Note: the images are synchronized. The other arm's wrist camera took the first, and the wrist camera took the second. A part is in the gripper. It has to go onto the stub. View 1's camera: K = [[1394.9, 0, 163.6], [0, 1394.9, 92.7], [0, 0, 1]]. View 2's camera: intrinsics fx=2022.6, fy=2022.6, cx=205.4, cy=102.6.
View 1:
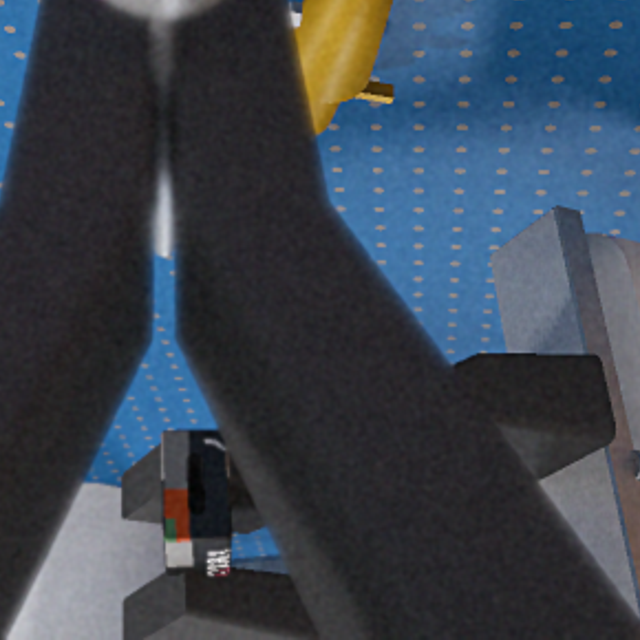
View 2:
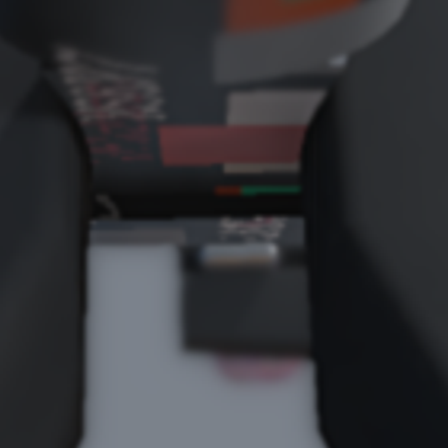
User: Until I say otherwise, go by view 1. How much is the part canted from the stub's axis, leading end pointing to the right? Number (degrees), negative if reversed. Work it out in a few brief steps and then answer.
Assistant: Leading end at (195, 483)
30 mm back along its center line: (196, 559)
If it were straight, that would be at (191, 549)
The difference has a component of 5.1 px to the right
At about 7.31 px/mm, that's 5.1 / 7.31 = 0.7 mm
Its back end leans asin(0.7 / 30) = 1° that way, so its leading end points to the left
Final answer: -1

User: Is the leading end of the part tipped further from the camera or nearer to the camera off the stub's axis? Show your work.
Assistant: Leading end at (195, 483)
30 mm back along its center line: (196, 559)
If it were straight, that would be at (191, 549)
The difference has a component of 9.0 px nearer to the camera
At about 7.45 px/mm, that's 9.0 / 7.45 = 1.2 mm
Its back end leans asin(1.2 / 30) = 2° that way, so its leading end points further from the camera
Final answer: Further

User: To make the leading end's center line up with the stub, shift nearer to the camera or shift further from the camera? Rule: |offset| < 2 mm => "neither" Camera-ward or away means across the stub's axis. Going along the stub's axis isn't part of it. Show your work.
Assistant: Leading end at (195, 483), stub at (164, 216)
Gap along the axis ≈ 69.9 mm
Pushed straight on, it lands at (213, 206)
Its miss has a component of 11.6 px further from the camera
Scale that way ≈ 11.57 px/mm
Offset = 11.6 / 11.57 = 1.0 mm
Final answer: neither

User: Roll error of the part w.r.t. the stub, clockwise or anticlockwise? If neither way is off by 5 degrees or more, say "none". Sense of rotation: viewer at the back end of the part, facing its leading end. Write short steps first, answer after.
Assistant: Across its leading end, its midline runs from (161, 484) to (229, 482)
Matched to the stub, that would run from (161, 483) to (229, 483)
So it's rolled about 1° clockwise
Final answer: none
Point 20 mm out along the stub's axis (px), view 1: (164, 321)
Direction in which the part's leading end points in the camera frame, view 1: [-0.02, -0.57, -0.82]
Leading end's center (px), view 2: (196, 176)
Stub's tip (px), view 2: (237, 253)
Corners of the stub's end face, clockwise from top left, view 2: (199, 246), (274, 243), (275, 259), (200, 263)
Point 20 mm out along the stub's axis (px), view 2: (231, 224)
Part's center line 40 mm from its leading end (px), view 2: (193, 36)
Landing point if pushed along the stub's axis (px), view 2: (230, 294)
